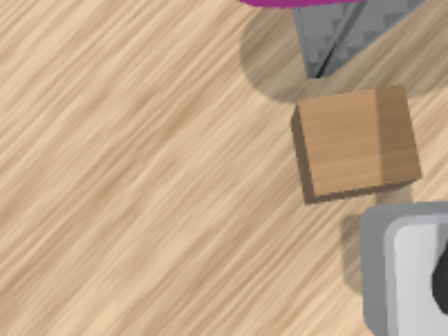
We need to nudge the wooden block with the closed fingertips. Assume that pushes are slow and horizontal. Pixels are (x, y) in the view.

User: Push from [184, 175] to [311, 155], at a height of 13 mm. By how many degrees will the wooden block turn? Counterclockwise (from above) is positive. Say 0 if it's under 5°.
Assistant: 0
